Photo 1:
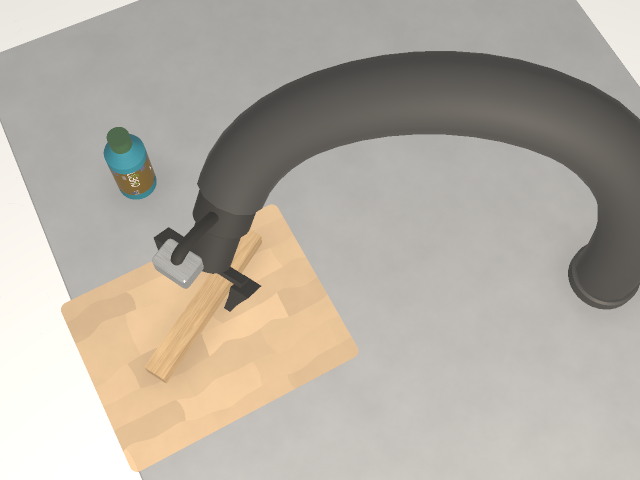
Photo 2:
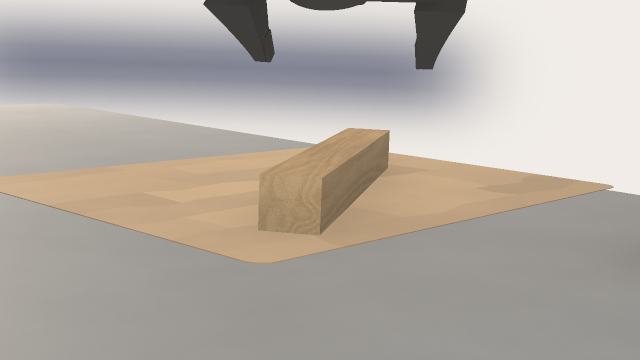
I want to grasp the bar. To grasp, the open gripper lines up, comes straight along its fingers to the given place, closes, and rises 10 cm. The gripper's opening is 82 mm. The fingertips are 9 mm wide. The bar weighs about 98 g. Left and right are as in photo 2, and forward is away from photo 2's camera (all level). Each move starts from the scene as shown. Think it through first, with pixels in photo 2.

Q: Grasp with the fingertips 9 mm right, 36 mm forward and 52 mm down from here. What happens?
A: Open fingertips: (288, 143) and (421, 152)
Their height above the table: 21 mm
Way in: clear.
The fingers overlap it by 9 mm from their tips.
Width at the pads: 28 mm
Once gripped, the pads press on it head-on.
Weight: about 98 g
Center of mass: (337, 170)
The pads can hold that.
Answer: It's held firmly, and lifts cleanly.

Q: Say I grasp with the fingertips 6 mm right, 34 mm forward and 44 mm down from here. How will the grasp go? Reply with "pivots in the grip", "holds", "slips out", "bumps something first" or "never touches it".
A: Open fingertips: (282, 129) and (416, 138)
Their height above the table: 30 mm
Way in: clear.
Between the pads: nothing. They close 2 mm short of it.
Answer: never touches it

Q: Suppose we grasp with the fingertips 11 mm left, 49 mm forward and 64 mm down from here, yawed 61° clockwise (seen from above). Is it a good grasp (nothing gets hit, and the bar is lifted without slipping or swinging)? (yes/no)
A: Open fingertips: (303, 153) and (339, 172)
Their height above the table: 10 mm
Way in: a finger hits the bar at (314, 146).
Answer: no

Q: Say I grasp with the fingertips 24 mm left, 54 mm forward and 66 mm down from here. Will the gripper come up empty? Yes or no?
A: Open fingertips: (235, 159) and (362, 168)
Their height above the table: 8 mm
Way in: a finger hits the bar at (360, 142).
Answer: Yes

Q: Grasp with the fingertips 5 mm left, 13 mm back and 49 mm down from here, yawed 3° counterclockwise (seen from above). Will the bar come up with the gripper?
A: Open fingertips: (259, 146) and (406, 155)
Their height above the table: 25 mm
Way in: clear.
The fingers overlap it by 4 mm from their tips.
Width at the pads: 28 mm
Once gripped, the pads press on it head-on.
Weight: about 98 g
Center of mass: (337, 170)
The pads can hold that.
Answer: Yes.

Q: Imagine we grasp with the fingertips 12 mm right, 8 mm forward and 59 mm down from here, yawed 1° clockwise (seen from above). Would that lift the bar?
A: Open fingertips: (292, 159) and (431, 170)
Their height above the table: 15 mm
Way in: clear.
The fingers overlap it by 16 mm from their tips.
Width at the pads: 28 mm
Once gripped, the pads press on it head-on.
Weight: about 98 g
Center of mass: (337, 170)
The pads can hold that.
Answer: Yes.

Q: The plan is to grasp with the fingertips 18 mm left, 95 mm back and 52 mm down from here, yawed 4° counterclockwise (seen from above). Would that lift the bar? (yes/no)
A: Open fingertips: (219, 172) and (392, 184)
Their height above the table: 22 mm
Way in: clear.
The fingers overlap it by 8 mm from their tips.
Width at the pads: 28 mm
Once gripped, the pads press on it head-on.
Weight: about 98 g
Center of mass: (337, 170)
The pads can hold that.
Answer: yes
